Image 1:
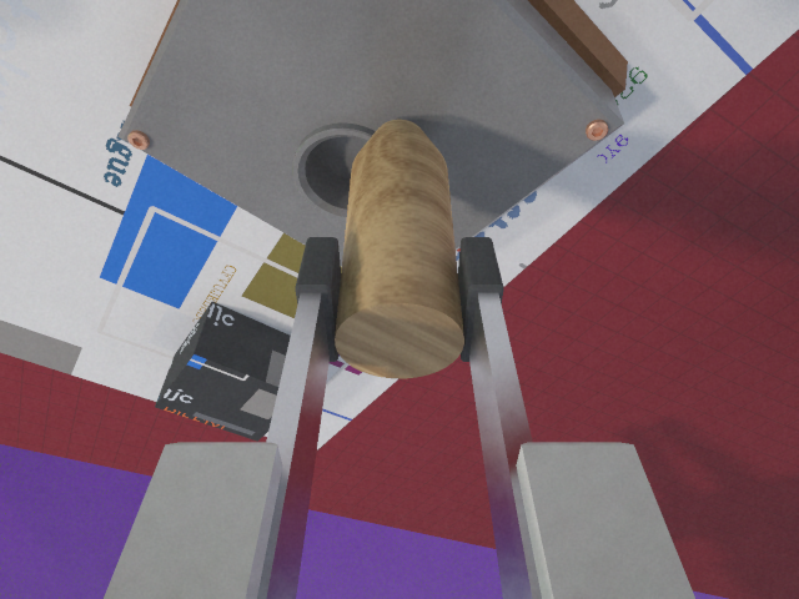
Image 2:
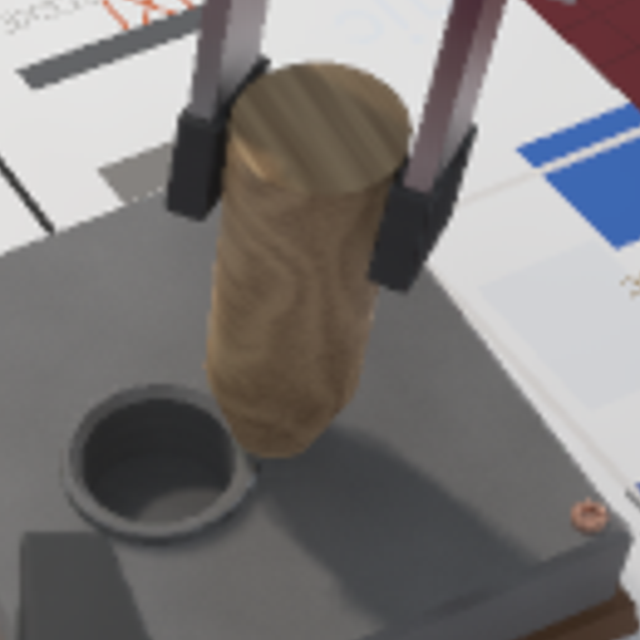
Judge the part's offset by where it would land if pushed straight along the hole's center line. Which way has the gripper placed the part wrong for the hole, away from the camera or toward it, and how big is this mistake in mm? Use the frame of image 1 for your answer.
Toward the camera, 15.6 mm.

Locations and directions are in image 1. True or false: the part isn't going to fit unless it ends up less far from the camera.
False

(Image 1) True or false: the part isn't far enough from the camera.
True

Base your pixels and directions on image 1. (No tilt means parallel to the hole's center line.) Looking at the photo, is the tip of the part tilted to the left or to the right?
To the left.

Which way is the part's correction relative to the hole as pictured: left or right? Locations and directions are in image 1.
Left

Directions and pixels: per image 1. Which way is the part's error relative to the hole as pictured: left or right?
Right
